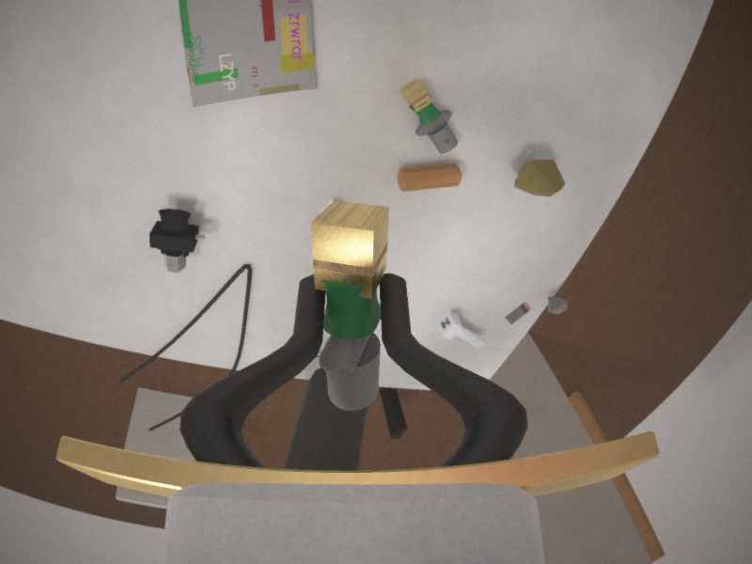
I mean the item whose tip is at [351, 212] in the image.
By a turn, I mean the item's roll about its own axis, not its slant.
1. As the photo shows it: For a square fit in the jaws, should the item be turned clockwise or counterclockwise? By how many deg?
16.7° counterclockwise

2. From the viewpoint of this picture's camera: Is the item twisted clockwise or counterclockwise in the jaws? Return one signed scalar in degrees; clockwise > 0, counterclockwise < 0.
16.7
